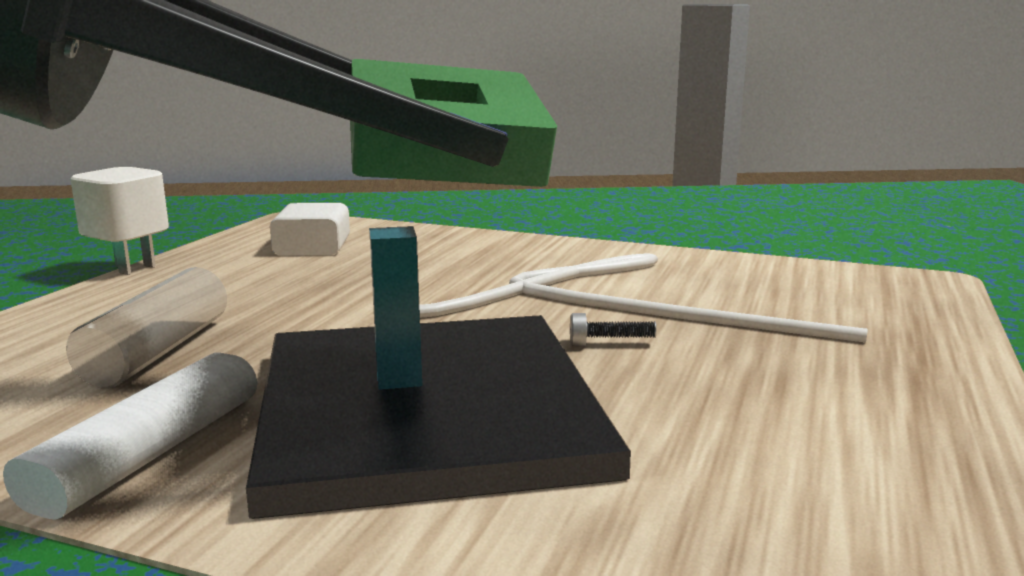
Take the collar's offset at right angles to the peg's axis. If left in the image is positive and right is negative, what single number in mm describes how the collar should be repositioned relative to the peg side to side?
+14 mm

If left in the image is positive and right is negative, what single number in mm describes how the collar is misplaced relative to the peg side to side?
-14 mm

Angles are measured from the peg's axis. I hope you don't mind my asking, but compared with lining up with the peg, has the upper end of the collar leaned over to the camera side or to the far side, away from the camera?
Camera side

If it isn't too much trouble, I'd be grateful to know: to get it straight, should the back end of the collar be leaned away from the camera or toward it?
Away

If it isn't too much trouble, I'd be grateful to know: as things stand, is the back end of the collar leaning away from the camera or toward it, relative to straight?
Toward

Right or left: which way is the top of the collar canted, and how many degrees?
Right, 6 degrees

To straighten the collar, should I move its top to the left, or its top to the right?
Top to the left

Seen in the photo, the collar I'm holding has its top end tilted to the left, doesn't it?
No
